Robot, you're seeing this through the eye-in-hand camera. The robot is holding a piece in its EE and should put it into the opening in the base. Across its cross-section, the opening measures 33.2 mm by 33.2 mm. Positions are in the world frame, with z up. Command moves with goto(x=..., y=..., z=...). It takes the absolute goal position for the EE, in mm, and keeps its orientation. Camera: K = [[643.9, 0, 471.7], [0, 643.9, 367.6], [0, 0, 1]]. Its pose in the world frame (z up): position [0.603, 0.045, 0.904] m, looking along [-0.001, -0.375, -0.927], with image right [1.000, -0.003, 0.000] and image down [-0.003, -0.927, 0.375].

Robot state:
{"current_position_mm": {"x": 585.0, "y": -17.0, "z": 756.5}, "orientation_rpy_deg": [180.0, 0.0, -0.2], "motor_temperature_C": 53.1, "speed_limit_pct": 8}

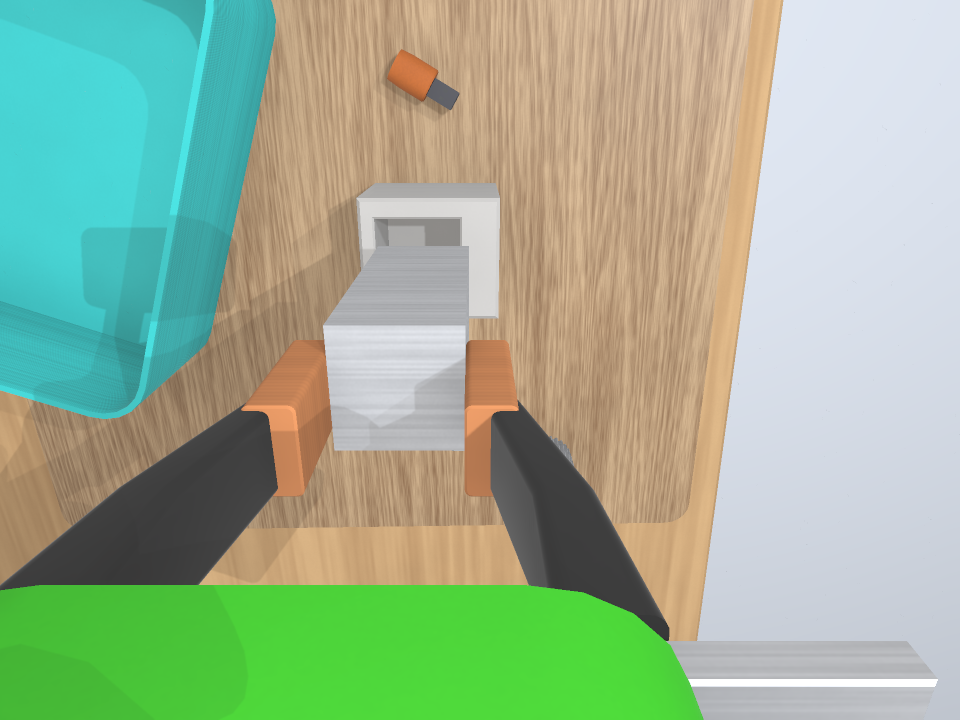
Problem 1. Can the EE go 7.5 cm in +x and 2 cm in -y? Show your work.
Now at {"x": 585.0, "y": -17.0, "z": 756.5}
Move by {"x": 75.0, "y": -20.0, "z": 0.0}
x: 585.0 + 75.0 = 660.0
y: -17.0 - 20.0 = -37.0
z: 756.5 + 0.0 = 756.5
Answer: goto(x=660.0, y=-37.0, z=756.5)
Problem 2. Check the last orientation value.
[180.0, 0.0, -0.2]
